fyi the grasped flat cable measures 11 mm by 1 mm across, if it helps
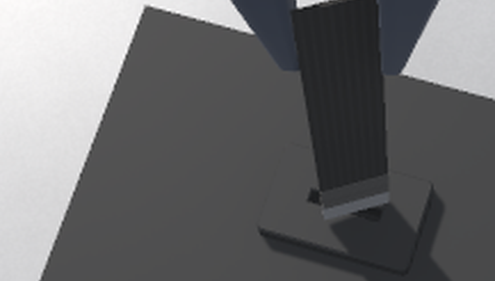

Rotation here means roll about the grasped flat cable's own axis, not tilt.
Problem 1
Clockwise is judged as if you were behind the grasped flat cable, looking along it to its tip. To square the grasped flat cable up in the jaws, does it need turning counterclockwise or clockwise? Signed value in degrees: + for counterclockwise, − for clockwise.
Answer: -19
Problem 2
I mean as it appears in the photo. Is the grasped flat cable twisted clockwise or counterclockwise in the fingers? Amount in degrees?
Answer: Counterclockwise, 19°
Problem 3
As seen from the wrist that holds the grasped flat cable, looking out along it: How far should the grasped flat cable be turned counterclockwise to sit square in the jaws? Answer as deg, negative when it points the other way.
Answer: -19
